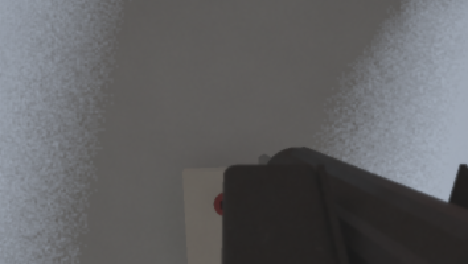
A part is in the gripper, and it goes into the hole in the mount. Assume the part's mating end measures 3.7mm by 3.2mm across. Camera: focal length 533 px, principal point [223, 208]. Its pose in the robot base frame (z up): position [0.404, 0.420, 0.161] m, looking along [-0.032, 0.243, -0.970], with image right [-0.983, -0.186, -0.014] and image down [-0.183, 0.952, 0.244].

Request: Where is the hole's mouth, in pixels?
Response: [226, 204]

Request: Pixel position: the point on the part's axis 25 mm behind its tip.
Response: [284, 174]

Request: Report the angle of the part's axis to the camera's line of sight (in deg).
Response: 13.2

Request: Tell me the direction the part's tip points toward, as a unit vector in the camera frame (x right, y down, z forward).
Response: [-0.11, -0.22, 0.97]

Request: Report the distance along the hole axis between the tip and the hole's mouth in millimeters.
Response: Can't tell exactly when looking along the axis: probably 2 to 19 mm. A look from the side would settle it.

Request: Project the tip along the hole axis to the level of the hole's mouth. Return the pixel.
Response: [262, 156]

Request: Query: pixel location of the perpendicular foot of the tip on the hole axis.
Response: [225, 211]

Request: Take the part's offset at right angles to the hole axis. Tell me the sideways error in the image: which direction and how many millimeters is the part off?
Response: Right, 11 mm

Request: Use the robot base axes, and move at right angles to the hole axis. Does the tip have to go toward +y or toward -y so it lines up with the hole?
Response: +y

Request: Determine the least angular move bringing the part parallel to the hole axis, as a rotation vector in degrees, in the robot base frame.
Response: [-3, 7, 0]

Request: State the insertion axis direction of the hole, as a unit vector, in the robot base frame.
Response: [0.00, 0.00, -1.00]

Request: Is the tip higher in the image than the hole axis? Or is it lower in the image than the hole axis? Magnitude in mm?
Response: 15 mm higher

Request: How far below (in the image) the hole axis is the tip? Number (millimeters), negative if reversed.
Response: -15

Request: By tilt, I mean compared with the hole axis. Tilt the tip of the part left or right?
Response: Right

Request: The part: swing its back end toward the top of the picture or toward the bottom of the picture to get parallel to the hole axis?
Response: Down
